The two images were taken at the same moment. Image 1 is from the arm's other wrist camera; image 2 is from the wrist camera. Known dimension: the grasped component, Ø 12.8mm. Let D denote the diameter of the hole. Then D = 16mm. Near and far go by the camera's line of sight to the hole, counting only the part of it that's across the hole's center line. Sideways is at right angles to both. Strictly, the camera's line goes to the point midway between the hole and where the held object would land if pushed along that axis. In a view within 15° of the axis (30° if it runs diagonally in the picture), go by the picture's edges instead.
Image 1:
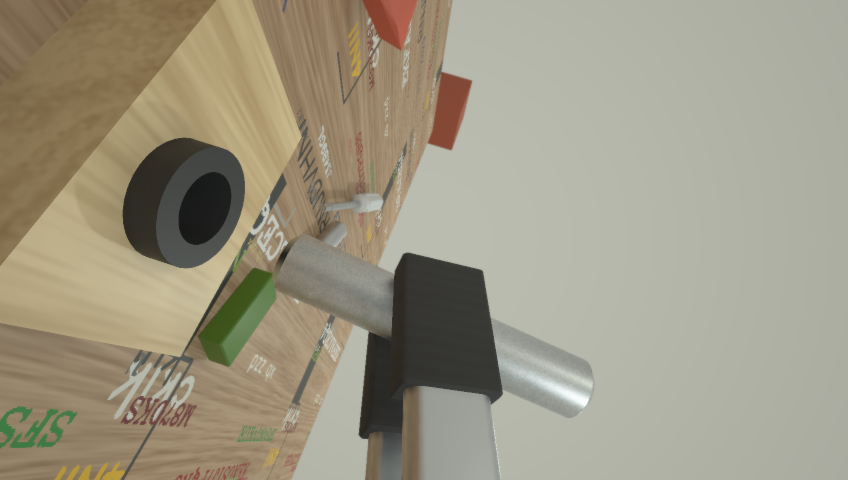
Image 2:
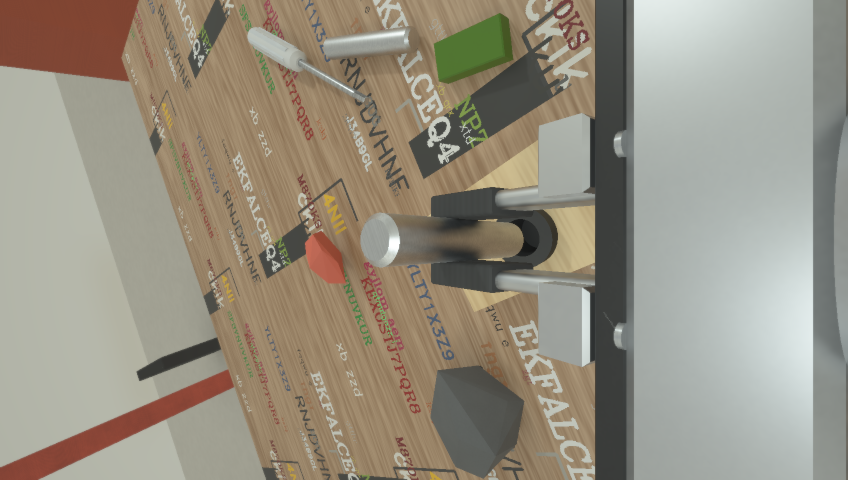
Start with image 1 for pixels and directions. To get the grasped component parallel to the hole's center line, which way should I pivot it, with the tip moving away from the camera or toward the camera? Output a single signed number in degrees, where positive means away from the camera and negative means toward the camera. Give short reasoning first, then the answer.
If it were straight, the grasped component would be seen about 68° from end-on
It's seen about 77° from end-on
Its tail end leans 77 - 68 = 9° away from the camera, so its tip points toward the camera
Answer: 9
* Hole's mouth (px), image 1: [207, 208]
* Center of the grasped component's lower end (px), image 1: [285, 259]
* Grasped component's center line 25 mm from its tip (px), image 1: [396, 308]
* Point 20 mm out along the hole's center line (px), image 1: [295, 237]
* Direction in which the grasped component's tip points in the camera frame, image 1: [-0.91, -0.42, -0.06]
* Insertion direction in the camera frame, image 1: [-0.95, -0.30, 0.06]
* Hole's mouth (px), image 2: [521, 237]
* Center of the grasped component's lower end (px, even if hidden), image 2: [509, 239]
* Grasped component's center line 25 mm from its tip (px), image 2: [473, 239]
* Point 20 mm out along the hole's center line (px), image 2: [499, 246]
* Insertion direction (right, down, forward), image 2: [0.61, -0.17, 0.77]
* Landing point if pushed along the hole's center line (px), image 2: [530, 231]
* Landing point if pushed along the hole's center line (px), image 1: [196, 229]
